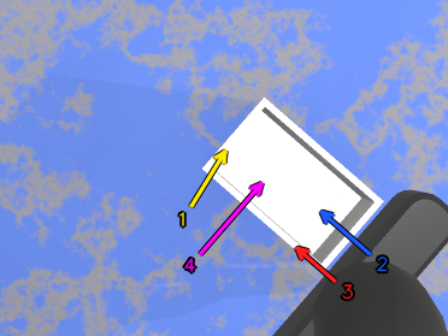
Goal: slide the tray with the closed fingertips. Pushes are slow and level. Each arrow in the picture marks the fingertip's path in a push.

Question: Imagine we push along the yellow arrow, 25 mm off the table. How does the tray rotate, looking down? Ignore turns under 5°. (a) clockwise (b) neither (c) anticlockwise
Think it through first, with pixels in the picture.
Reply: The push goes from [191, 205] to [225, 151].
In the picture, it goes mostly up.
The center of mass is at [288, 183].
The push's line passes left of the center of mass.
Pushing up, left of the center of mass, turns it clockwise.
Answer: a
